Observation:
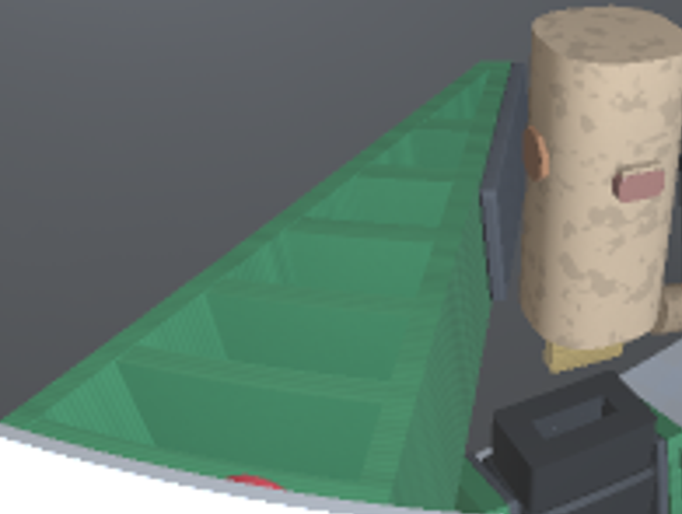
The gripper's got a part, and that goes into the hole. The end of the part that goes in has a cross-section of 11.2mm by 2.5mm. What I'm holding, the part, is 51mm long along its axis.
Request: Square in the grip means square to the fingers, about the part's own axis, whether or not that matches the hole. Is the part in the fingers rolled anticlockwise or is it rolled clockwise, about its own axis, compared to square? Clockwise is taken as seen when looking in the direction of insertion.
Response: Anticlockwise
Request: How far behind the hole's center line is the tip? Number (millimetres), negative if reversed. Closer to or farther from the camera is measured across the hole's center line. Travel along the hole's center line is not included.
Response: 0.7
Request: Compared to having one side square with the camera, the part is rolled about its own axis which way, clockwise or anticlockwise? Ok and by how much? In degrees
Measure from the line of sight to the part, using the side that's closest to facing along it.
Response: 28.9 deg anticlockwise
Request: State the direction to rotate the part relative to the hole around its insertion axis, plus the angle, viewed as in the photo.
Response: counterclockwise, 6.5°
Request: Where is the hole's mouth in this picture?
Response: (575, 416)
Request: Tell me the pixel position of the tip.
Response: (583, 359)
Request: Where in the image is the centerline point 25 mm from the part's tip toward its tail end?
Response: (596, 218)
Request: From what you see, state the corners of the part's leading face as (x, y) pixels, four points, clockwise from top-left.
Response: (545, 362), (612, 345), (620, 355), (552, 373)
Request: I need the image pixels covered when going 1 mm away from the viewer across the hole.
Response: 4.6
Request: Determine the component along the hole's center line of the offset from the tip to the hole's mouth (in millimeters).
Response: 11.9
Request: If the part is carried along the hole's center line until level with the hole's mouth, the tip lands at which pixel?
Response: (577, 413)
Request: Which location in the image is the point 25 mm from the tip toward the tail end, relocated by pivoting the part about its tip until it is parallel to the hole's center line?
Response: (597, 221)
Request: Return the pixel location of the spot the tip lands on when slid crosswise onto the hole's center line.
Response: (580, 362)
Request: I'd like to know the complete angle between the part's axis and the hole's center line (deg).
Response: 1.5
